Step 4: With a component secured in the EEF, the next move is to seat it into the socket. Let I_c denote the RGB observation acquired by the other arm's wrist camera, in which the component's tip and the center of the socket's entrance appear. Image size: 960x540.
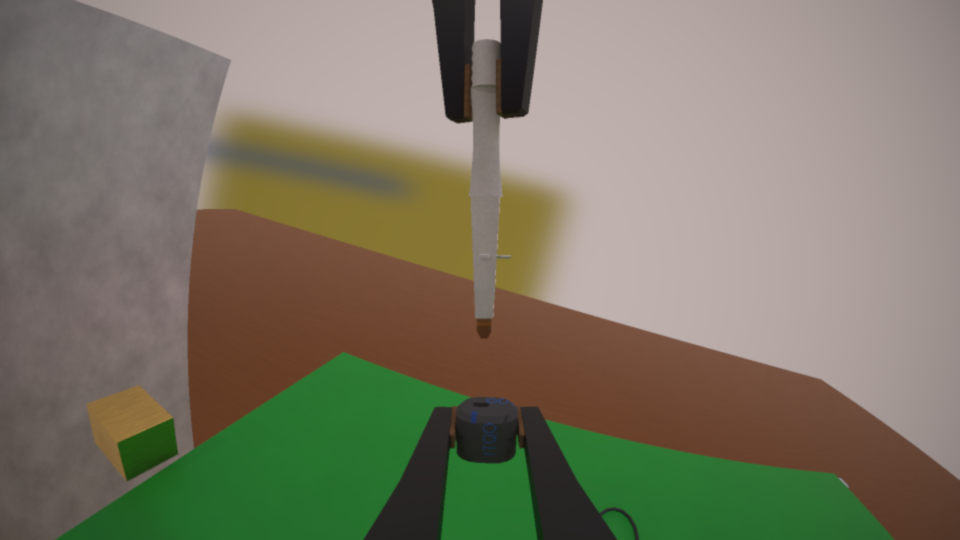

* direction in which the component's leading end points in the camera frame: [-0.01, 0.99, 0.11]
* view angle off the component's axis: 74°
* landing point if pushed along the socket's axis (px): x=483, y=411
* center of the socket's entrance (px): x=480, y=404
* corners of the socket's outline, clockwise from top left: x=473, y=402, x=488, y=402, x=488, y=406, x=472, y=406
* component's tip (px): x=484, y=337
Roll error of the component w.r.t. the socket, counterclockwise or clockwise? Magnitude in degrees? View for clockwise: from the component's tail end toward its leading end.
Hard to tell from this view: somewhere between 8° clockwise and 24° counterclockwise. A closer look or another angle would help.
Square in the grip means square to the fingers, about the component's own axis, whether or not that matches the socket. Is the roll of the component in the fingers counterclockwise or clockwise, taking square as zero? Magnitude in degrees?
Unclear from this view: somewhere between 3° counterclockwise and 34° counterclockwise. A closer look or another angle would help.
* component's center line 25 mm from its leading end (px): x=485, y=250
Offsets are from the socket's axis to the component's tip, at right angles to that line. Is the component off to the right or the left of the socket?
It's off to the right.
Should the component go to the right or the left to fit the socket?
It should go to the left.
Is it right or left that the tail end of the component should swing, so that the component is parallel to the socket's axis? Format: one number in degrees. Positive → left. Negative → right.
0
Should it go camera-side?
No.
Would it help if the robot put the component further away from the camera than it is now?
Yes
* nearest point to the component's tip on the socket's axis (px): x=481, y=333
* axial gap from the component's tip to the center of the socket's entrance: 23.5 mm
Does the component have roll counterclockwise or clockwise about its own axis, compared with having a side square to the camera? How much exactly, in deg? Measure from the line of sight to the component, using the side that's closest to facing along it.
Can't tell exactly from this view: somewhere between 19° clockwise and 13° counterclockwise. A closer look or another angle would help.
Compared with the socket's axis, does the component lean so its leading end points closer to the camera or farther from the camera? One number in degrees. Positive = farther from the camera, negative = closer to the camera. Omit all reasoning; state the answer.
0
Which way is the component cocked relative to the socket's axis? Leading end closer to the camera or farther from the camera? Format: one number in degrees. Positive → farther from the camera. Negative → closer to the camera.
0
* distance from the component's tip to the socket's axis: 4.8 mm
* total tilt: 0°
